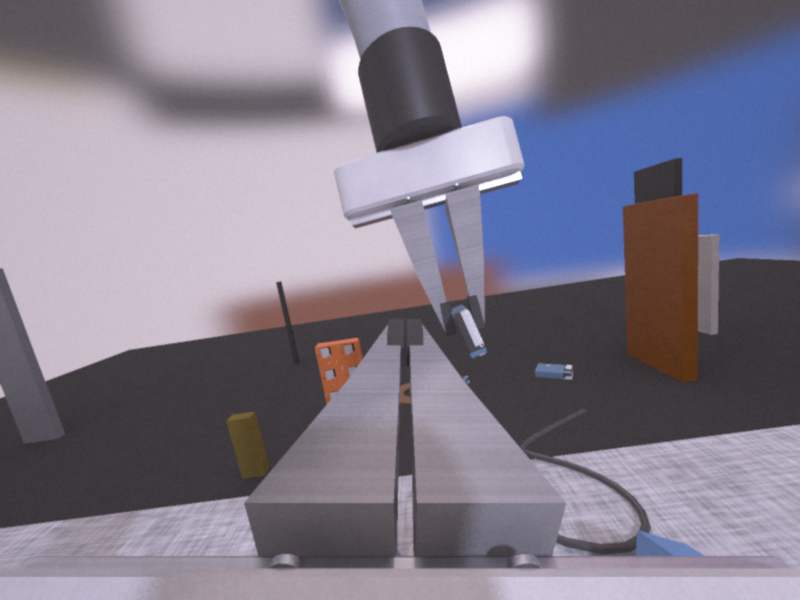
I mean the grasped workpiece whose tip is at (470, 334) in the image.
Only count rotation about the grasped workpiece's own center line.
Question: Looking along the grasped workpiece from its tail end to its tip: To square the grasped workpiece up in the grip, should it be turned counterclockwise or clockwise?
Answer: counterclockwise

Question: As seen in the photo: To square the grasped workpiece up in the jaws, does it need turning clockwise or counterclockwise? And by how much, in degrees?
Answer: clockwise, 10°

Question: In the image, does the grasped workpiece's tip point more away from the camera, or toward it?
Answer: toward

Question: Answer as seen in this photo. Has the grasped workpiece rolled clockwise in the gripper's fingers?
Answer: no

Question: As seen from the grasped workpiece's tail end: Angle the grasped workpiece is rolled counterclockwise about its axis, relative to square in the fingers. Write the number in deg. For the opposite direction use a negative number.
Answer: -10
